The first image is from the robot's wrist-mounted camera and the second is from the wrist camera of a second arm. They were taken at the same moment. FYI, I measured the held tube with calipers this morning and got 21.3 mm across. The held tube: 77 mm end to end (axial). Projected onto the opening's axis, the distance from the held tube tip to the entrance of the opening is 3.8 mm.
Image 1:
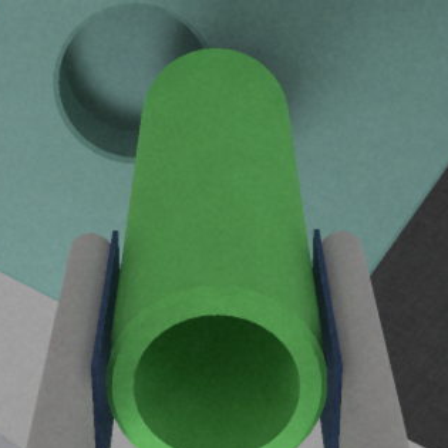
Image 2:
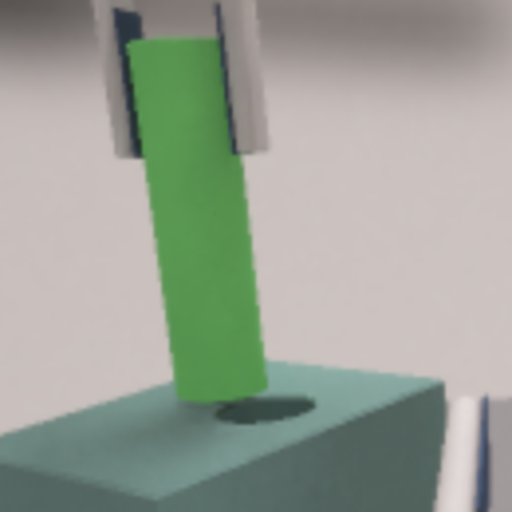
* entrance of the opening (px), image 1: [135, 85]
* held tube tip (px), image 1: [215, 120]
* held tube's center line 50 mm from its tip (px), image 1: [215, 268]
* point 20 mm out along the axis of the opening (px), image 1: [132, 129]
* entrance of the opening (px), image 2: [267, 408]
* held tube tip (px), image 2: [222, 390]
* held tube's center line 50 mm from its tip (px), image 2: [194, 170]
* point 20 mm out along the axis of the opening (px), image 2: [254, 323]
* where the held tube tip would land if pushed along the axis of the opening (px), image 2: [225, 406]
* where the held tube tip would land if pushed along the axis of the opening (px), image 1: [214, 112]

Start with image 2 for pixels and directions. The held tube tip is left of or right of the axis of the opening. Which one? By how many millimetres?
left, 9.5 mm

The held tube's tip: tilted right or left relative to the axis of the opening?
left

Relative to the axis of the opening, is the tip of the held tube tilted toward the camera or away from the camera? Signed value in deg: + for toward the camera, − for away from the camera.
1

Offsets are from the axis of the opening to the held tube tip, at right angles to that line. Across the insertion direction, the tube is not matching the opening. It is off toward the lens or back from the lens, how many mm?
Back from the lens, 7.6 mm.

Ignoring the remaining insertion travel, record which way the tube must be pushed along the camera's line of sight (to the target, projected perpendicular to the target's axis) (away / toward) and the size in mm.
Toward, 7.6 mm
